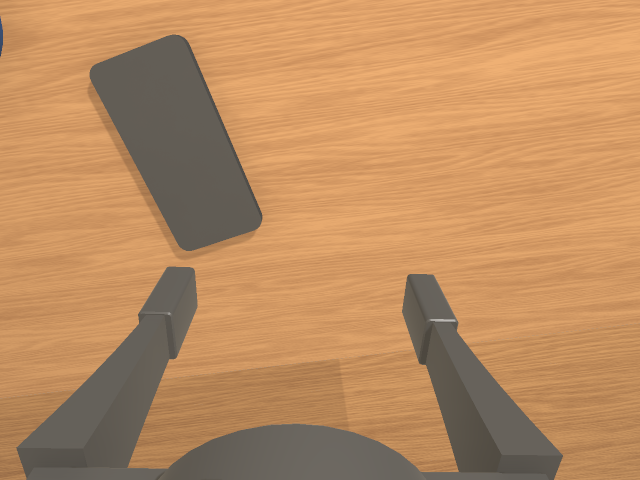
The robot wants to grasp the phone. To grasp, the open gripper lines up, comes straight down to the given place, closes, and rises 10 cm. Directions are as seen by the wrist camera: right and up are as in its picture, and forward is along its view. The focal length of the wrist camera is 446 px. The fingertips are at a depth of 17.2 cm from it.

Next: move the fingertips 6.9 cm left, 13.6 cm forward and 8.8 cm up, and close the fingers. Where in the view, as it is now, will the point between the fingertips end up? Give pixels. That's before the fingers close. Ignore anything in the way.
(210, 141)

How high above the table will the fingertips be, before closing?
0.6 cm

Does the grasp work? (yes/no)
no
